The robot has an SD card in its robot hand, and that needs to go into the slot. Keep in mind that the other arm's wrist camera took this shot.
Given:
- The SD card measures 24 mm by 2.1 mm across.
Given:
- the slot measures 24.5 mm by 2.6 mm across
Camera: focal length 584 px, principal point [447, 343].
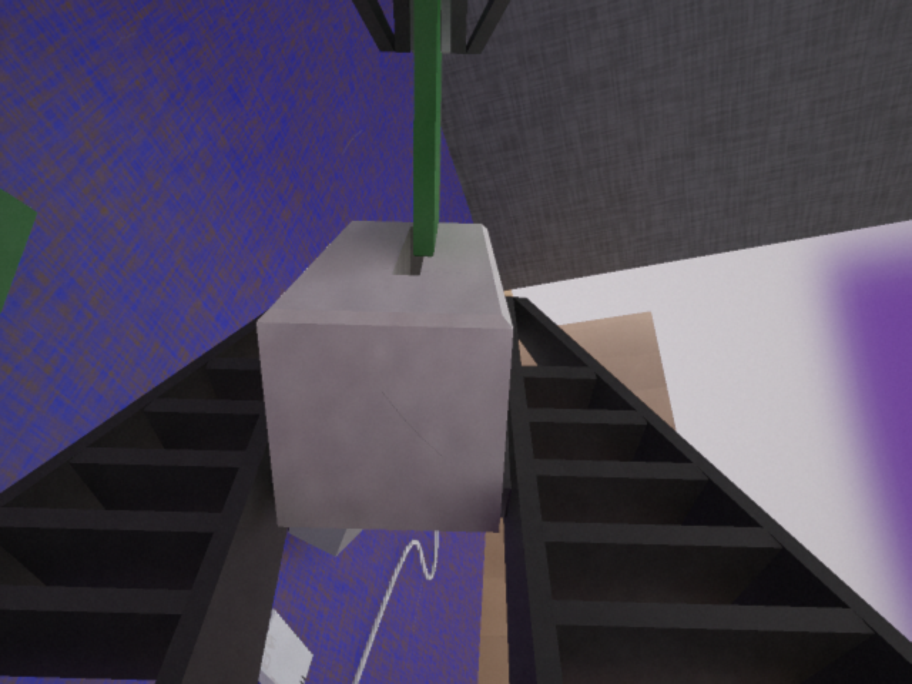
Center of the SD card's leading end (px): [428, 234]
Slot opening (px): [414, 246]
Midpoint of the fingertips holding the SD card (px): [431, 48]
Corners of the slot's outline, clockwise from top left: [410, 226], [430, 226], [419, 275], [391, 274]
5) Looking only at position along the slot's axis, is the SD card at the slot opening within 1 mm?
Yes
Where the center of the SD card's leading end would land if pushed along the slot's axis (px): [428, 235]
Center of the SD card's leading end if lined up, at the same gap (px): [414, 245]
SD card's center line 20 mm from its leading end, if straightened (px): [430, 52]
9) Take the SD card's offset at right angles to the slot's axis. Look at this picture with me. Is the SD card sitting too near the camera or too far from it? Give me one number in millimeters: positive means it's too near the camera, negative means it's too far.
-6.4 mm
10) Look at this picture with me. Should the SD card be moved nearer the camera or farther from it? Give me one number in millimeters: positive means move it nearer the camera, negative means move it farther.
+6.4 mm
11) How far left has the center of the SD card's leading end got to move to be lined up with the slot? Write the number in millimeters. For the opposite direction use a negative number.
1.7
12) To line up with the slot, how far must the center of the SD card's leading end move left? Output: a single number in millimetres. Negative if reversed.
1.7
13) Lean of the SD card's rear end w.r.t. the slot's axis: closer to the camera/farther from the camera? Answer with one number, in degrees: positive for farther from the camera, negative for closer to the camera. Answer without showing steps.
0
